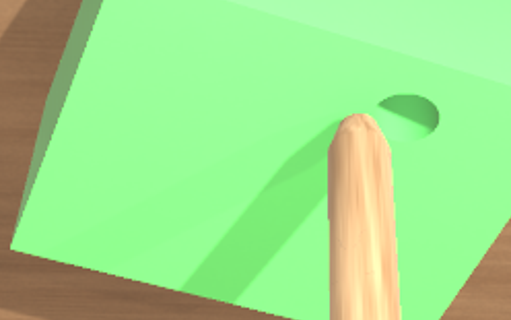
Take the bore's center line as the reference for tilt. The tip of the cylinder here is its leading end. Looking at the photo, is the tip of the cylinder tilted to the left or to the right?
To the left.
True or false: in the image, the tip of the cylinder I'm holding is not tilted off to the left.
False
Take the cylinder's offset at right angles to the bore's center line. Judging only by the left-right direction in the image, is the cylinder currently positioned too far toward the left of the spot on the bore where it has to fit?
Yes
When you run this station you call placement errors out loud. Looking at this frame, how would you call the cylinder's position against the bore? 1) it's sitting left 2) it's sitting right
1
